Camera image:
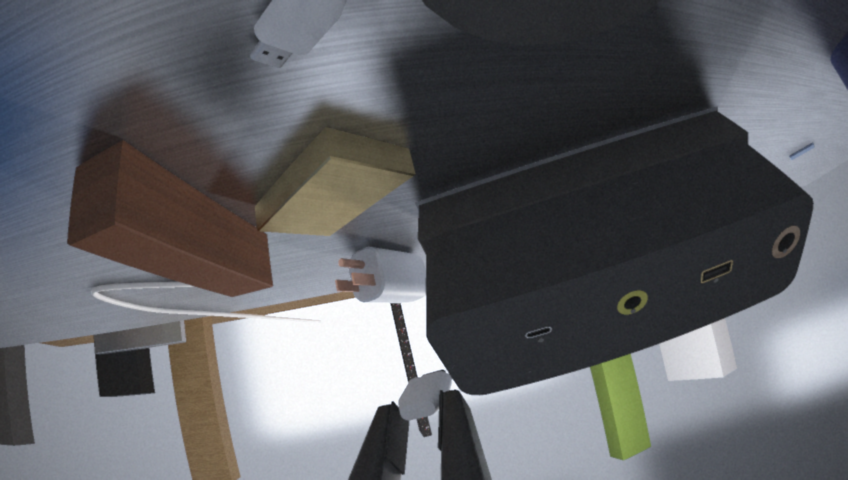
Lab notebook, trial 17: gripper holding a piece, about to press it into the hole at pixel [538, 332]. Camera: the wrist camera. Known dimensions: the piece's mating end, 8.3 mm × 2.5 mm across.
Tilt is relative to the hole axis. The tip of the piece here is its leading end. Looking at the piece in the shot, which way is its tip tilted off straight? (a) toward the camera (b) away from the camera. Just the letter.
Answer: b
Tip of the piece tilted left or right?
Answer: Right
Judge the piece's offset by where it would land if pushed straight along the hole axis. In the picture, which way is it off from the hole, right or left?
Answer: left
